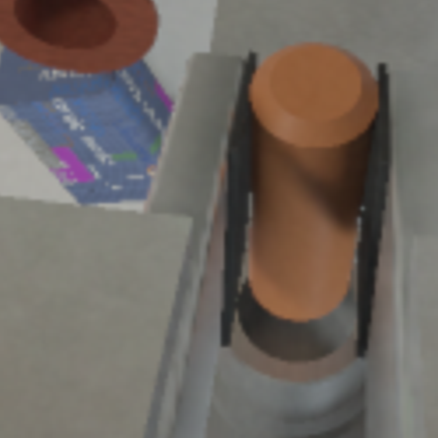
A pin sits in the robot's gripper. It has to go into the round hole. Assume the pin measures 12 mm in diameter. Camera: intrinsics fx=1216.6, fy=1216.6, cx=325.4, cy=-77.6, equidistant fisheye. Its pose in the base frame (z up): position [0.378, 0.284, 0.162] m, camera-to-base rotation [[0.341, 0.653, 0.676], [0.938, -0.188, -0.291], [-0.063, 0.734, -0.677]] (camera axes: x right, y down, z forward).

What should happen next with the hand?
Shift the pin 1.2 mm nearer to the camera. Then guide it straight in.

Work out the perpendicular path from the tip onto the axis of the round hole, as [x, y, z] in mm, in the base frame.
[0.0, 0.0, 1.2]

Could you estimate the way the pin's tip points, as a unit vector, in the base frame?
[0.92, -0.39, 0.00]

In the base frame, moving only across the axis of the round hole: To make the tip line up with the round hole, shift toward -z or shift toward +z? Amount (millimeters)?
1.2 mm +z

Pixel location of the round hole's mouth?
x=297, y=307

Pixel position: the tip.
x=299, y=281

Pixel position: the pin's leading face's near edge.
x=296, y=312

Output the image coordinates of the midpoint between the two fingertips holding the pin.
x=309, y=151

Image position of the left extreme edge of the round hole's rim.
x=237, y=302

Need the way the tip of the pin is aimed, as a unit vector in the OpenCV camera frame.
[-0.05, 0.67, 0.74]

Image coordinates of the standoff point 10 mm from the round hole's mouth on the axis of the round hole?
x=300, y=272

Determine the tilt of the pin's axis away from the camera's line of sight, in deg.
26

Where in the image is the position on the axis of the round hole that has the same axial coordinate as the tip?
x=298, y=290

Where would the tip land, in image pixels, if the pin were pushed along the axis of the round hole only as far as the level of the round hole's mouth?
x=297, y=298

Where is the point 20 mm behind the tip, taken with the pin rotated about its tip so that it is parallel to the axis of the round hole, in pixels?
x=305, y=201
